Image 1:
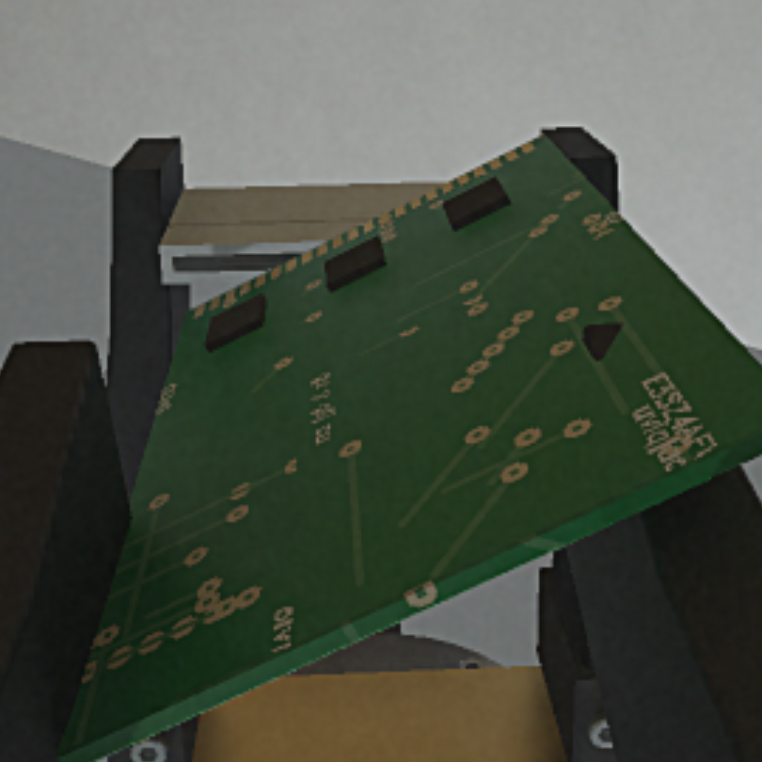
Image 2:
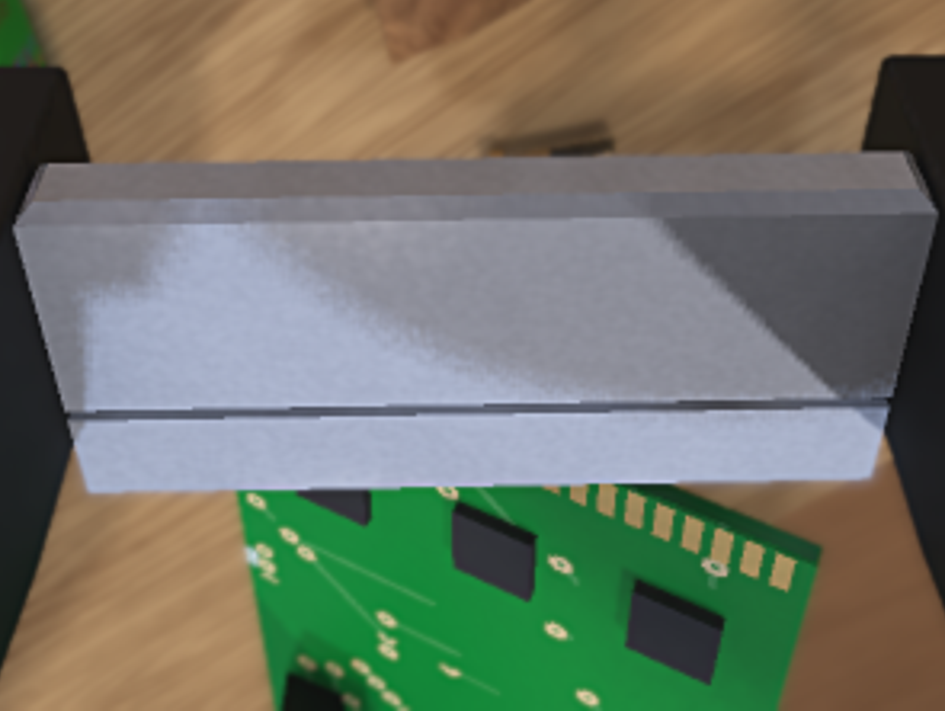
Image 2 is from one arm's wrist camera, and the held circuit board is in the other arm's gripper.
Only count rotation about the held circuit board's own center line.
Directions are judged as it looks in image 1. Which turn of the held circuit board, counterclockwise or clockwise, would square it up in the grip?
clockwise
